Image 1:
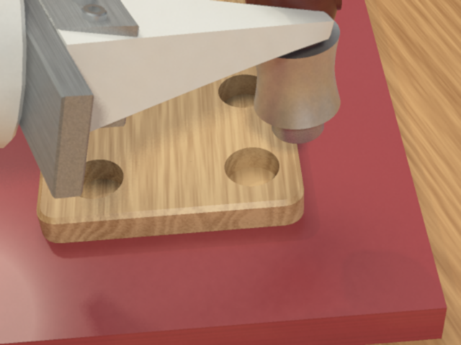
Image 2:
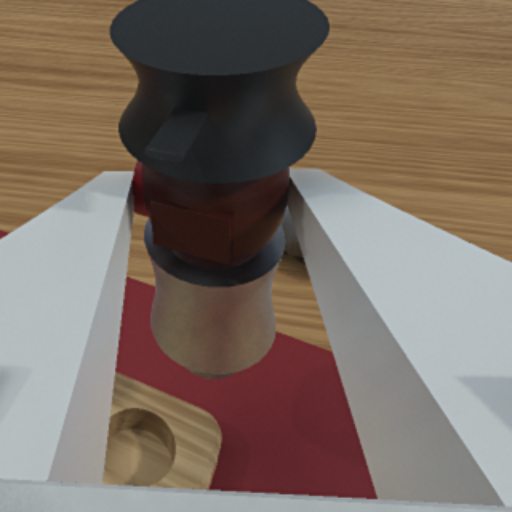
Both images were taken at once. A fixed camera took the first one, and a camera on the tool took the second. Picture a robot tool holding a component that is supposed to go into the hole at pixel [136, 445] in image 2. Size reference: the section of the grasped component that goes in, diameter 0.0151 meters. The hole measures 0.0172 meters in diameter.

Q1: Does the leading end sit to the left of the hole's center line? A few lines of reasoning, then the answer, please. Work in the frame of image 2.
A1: Leading end at [211, 347], hole at [136, 445]
Gap along the axis ≈ 24.3 mm
Pushed straight in, it lands at [200, 412]
Its miss has a component of 60.2 px to the right
Scale that way ≈ 4.57 px/mm
Offset = 60.2 / 4.57 = 13.2 mm
Answer: no
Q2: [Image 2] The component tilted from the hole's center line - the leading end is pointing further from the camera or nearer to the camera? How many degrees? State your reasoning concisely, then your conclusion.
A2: Leading end at [211, 347]
50 mm back along its center line: [214, 149]
If it were straight, that would be at [244, 152]
The difference has a component of 0.6 px further from the camera
At about 3.78 px/mm, that's 0.6 / 3.78 = 0.2 mm
Its tail end leans asin(0.2 / 50) = 0° that way
Answer: 0 degrees
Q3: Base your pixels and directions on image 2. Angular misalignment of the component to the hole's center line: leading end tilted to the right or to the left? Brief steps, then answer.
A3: Leading end at [211, 347]
50 mm back along its center line: [214, 149]
If it were straight, that would be at [244, 152]
The difference has a component of 30.4 px to the left
At about 6.5 px/mm, that's 30.4 / 6.5 = 4.7 mm
Its tail end leans asin(4.7 / 50) = 5° that way, so its leading end points to the right
Answer: right
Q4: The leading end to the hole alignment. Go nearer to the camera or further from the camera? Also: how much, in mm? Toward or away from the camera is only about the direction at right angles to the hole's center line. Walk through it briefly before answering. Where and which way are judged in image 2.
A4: Image 2: leading end at [211, 347], hole at [136, 445]
Image 1: leading end at [297, 128], hole at [251, 166]
Let g be the gap along the axis, d the offset away from image 2's camera, and s the offset to the right in image 2
s ≈ 13.2 mm
In image 2 it looks 19.1 mm out along the axis: 0.46 g + 0.89 d - 0.09 s = 19.1
In image 1 it looks 10.3 mm out along the axis: 0.71 g + 0.2 d - 0.68 s = 10.3
Solving: g = 24.3 mm, d = 10.3 mm
Answer: nearer, 10.3 mm
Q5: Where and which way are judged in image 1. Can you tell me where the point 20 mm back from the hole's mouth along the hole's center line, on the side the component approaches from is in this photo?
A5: [249, 118]
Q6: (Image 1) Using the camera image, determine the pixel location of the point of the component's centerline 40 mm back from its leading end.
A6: [293, 6]
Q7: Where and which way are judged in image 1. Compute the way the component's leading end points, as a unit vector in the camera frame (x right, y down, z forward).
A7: [0.08, 0.76, 0.64]
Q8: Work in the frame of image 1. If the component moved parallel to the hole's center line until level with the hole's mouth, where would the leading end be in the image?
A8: [298, 186]
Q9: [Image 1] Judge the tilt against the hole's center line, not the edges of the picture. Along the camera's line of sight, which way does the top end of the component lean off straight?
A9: Away from the camera
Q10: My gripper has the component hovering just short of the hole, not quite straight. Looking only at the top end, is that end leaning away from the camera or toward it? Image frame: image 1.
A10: Away from the camera.
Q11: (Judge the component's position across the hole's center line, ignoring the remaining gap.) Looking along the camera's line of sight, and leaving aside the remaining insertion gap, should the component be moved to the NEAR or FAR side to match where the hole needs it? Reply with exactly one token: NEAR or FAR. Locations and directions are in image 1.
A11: FAR
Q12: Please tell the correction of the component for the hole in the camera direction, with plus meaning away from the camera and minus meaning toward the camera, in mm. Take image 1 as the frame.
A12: +9.2 mm
